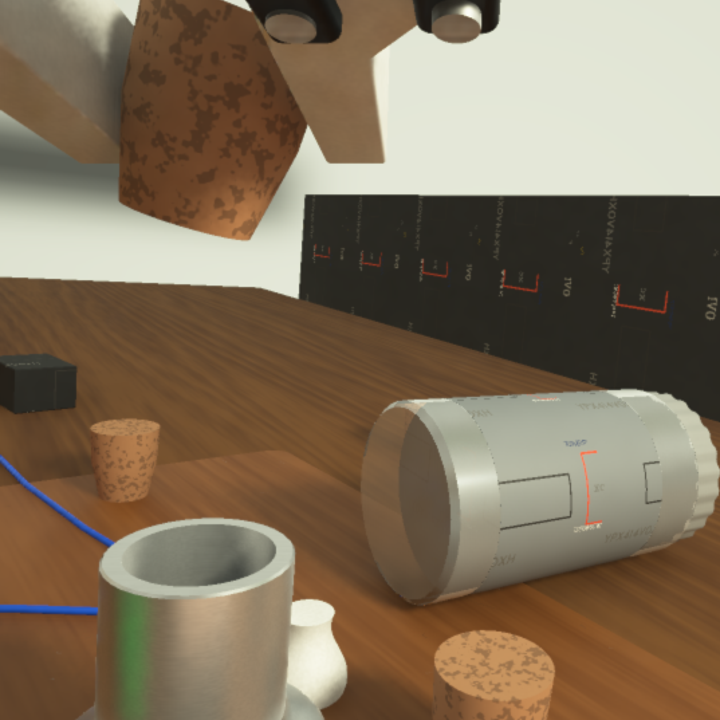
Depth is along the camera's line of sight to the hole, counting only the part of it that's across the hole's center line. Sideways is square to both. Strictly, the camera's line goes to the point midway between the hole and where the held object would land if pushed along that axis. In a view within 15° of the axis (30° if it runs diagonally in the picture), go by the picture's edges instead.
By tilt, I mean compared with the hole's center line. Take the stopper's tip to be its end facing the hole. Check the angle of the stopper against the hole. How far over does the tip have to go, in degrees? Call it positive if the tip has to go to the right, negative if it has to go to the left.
+12°
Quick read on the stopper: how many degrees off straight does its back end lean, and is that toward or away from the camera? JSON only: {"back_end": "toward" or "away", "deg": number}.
{"back_end": "toward", "deg": 7}
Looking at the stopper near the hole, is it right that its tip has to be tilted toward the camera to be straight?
Yes
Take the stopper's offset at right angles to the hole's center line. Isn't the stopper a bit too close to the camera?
Yes
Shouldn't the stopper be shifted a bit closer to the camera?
No
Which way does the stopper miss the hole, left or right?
left
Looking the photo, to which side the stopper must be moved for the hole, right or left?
Right
